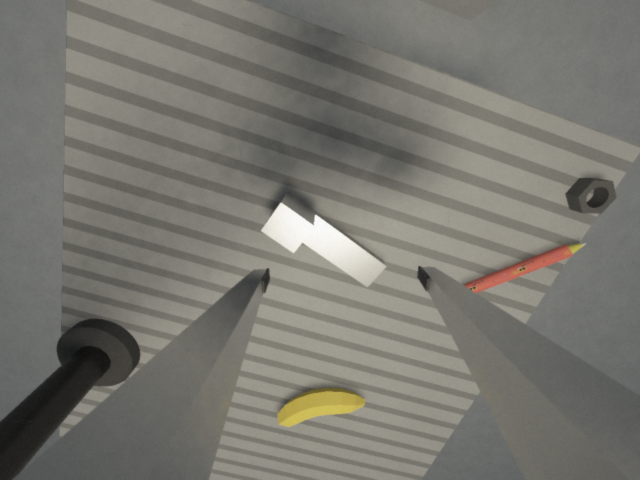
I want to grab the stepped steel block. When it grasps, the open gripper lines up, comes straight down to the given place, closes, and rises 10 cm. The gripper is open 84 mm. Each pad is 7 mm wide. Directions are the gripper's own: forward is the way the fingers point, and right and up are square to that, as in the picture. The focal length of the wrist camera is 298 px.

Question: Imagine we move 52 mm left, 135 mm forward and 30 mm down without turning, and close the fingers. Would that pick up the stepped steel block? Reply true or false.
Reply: false

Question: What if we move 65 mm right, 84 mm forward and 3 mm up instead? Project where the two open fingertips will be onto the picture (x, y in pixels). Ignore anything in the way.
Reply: [364, 223] and [466, 222]

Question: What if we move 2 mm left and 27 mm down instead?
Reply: [270, 313] and [410, 311]

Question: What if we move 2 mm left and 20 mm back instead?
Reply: [259, 291] and [426, 289]

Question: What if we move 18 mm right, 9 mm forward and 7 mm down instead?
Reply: [301, 277] and [441, 275]
